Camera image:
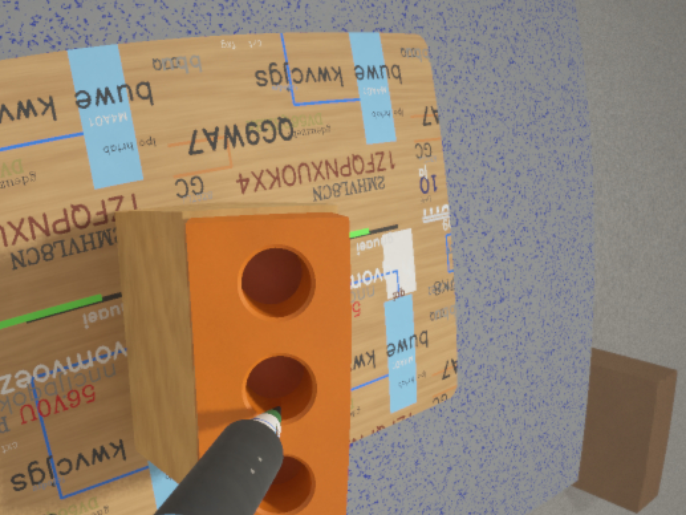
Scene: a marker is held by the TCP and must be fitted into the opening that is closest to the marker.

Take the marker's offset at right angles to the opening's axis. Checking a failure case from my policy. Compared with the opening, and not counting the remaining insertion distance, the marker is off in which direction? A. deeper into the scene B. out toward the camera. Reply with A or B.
A

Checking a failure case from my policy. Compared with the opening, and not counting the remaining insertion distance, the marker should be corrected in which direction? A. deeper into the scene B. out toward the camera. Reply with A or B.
B

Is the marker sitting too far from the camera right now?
Yes

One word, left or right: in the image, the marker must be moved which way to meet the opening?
right

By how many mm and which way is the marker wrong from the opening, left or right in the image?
2 mm left

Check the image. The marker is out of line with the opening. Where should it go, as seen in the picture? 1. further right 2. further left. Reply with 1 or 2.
1

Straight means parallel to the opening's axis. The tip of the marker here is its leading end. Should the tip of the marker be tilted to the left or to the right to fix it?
The tip should be tilted to the left.

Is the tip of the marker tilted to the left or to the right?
The tip is tilted to the right.

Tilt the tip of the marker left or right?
Left
